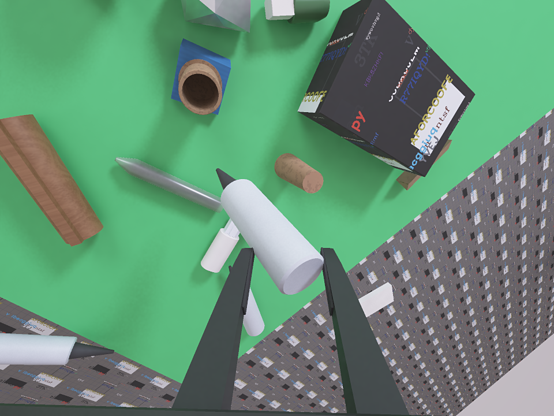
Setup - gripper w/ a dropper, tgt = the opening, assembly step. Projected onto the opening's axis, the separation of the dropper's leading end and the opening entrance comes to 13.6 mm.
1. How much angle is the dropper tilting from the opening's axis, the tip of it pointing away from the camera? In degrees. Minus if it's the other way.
-1
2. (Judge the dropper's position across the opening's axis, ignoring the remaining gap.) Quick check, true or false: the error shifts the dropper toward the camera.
False
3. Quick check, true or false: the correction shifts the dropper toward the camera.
True
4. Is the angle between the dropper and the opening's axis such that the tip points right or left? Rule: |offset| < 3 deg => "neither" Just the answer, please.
Left
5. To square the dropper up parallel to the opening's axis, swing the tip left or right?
Right
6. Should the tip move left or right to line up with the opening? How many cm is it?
Left, 0.6 cm
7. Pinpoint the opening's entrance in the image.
(200, 93)
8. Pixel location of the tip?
(217, 169)
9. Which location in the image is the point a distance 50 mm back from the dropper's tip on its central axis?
(257, 219)
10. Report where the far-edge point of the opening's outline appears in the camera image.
(202, 111)
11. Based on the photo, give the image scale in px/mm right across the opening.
2.0
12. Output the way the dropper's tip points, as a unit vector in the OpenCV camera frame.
[-0.52, -0.54, 0.66]
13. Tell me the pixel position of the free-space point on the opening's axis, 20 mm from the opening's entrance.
(200, 102)
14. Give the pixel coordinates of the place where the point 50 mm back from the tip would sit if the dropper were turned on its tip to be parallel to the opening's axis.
(224, 223)
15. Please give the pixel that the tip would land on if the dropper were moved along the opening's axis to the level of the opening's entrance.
(216, 160)
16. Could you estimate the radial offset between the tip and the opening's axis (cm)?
3.9 cm
